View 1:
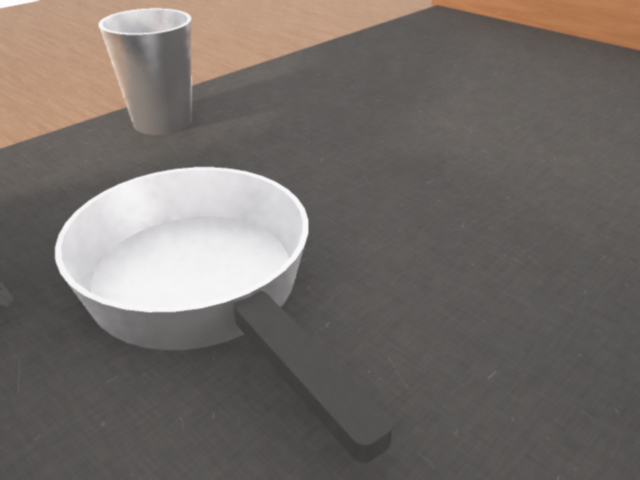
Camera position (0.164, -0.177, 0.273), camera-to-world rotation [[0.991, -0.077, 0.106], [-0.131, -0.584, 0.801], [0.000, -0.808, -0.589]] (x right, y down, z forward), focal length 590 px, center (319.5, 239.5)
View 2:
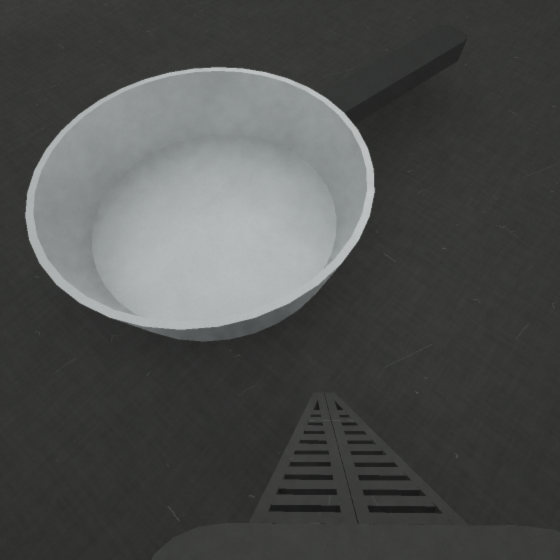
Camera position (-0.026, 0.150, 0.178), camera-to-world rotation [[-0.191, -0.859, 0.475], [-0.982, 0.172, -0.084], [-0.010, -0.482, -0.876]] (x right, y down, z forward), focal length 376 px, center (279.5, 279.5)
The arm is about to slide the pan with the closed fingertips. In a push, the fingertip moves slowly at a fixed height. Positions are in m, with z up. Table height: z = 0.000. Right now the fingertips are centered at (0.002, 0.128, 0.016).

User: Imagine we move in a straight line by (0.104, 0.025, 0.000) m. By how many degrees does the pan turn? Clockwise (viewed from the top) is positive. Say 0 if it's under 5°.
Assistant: 0
